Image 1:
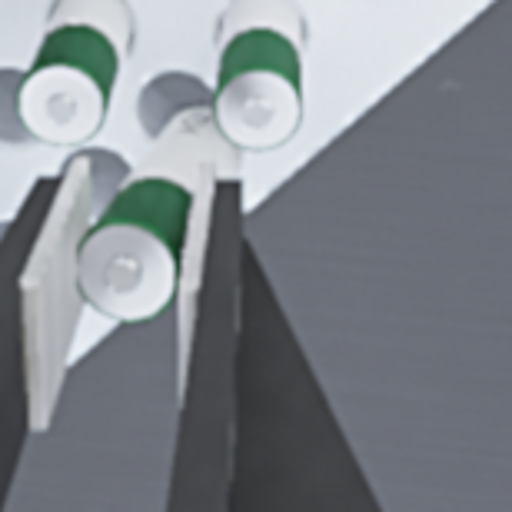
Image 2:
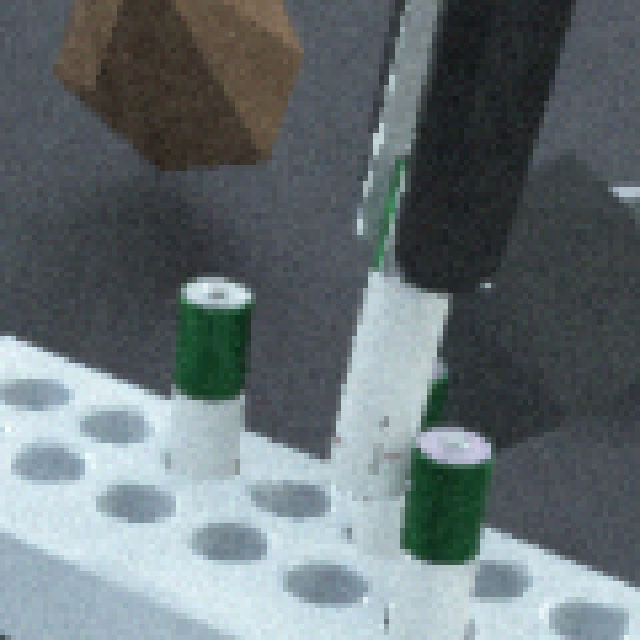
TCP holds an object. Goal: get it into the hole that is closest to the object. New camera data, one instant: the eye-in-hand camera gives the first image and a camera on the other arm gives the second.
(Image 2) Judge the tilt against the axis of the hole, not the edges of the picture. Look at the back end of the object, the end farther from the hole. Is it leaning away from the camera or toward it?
Away
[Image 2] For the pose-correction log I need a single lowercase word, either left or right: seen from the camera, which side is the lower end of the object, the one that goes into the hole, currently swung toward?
left
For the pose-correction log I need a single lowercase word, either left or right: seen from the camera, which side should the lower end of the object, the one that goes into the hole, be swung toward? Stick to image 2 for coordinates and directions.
right
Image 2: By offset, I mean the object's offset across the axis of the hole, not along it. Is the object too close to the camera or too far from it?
Too close
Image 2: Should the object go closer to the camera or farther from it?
Farther
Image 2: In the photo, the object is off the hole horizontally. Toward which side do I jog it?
The left side
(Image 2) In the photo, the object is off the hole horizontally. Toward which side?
The right side
